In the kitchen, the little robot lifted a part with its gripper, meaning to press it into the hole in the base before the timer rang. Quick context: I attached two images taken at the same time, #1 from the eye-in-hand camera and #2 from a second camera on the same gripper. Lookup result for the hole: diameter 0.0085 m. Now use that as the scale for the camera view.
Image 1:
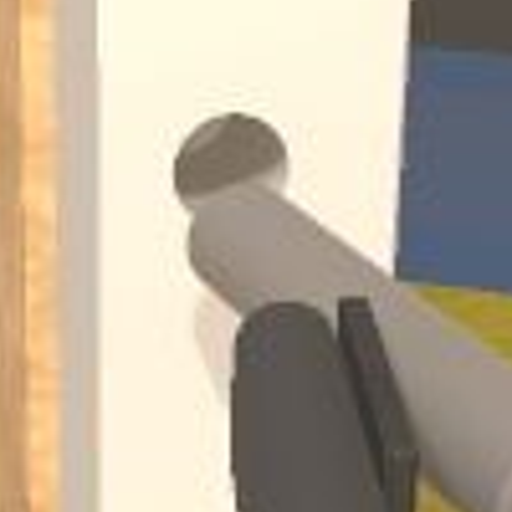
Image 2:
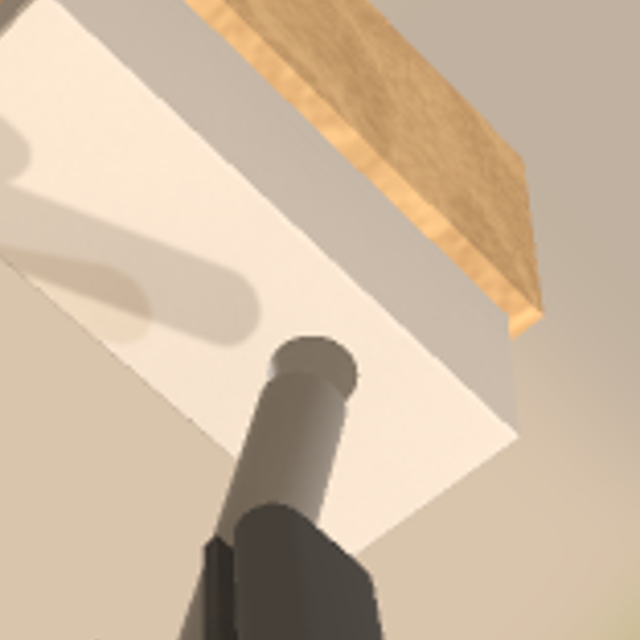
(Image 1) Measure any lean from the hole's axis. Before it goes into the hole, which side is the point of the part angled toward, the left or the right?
It's angled toward the left.
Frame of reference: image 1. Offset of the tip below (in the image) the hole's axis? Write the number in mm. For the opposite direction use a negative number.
+2
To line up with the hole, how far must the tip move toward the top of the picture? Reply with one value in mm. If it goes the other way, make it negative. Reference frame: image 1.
+2
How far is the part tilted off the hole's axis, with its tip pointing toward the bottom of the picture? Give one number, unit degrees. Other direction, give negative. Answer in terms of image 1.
-1
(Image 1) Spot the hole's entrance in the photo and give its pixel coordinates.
(231, 171)
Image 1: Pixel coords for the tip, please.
(238, 235)
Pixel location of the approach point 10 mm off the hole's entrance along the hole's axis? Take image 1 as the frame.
(262, 213)
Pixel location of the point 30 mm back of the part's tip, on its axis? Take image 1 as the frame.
(441, 402)
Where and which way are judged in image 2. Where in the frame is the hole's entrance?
(312, 374)
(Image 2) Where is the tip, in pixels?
(303, 404)
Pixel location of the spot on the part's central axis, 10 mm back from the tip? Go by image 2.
(281, 477)
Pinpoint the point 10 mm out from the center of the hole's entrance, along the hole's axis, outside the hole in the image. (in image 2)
(306, 433)
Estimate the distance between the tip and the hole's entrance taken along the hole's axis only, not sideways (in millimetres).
9 mm
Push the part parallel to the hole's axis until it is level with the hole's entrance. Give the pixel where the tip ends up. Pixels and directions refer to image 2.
(309, 353)
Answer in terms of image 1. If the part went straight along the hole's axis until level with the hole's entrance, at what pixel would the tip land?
(211, 197)
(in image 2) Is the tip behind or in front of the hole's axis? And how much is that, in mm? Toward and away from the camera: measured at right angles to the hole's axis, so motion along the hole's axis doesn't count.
In front, 2 mm
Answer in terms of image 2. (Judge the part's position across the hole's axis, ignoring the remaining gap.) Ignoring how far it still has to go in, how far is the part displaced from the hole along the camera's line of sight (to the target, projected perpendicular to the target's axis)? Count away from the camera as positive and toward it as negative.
-2 mm
